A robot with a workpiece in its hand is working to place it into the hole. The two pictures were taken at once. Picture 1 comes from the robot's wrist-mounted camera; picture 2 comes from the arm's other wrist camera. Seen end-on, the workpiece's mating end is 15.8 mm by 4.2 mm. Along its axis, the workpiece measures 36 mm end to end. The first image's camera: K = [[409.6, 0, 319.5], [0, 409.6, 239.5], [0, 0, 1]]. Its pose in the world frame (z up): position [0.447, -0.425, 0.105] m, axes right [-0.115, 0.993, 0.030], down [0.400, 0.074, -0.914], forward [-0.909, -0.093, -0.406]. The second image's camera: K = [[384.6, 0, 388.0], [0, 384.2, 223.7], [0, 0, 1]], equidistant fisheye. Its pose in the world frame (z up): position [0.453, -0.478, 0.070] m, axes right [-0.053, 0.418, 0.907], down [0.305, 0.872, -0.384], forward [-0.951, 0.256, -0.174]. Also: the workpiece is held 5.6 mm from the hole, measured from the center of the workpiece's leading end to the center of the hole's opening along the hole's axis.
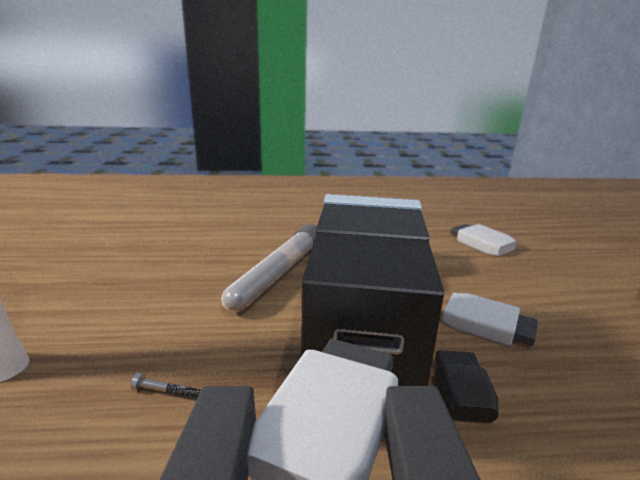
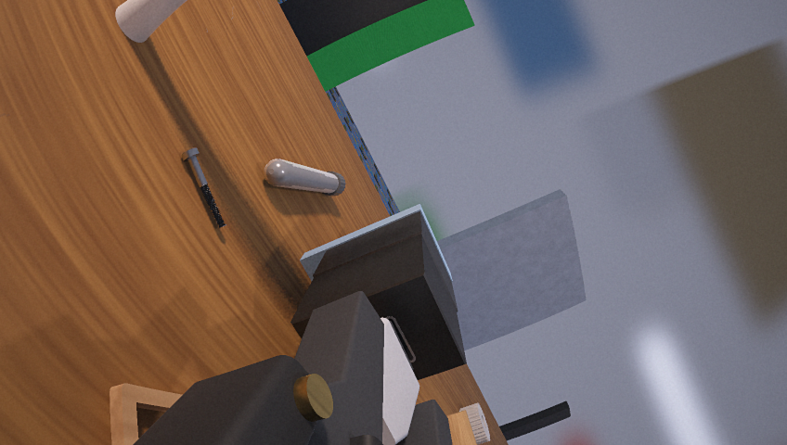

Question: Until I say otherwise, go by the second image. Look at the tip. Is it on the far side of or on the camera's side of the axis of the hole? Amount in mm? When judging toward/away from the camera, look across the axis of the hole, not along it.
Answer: Camera's side, 2.0 mm

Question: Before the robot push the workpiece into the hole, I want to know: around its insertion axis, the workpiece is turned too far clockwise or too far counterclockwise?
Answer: Too far counterclockwise

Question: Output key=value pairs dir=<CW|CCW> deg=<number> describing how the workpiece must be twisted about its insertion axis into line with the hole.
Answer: dir=CW deg=1.7

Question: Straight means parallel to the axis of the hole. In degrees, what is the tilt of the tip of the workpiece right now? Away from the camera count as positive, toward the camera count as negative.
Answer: +14.7°

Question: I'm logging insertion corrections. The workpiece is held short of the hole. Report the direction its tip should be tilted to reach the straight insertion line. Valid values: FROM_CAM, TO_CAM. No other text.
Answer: TO_CAM
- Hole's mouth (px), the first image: (368, 341)
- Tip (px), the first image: (360, 352)
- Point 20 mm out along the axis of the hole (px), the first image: (367, 402)
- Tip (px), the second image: (395, 347)
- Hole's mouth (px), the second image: (396, 341)
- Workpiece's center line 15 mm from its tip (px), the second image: (385, 369)
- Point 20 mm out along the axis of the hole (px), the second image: (393, 388)
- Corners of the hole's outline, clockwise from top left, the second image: (376, 322), (391, 317), (414, 359), (400, 364)
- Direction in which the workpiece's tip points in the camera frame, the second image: [0.18, -0.05, 0.98]
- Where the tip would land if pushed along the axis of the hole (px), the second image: (396, 336)
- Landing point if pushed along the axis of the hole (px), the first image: (361, 338)
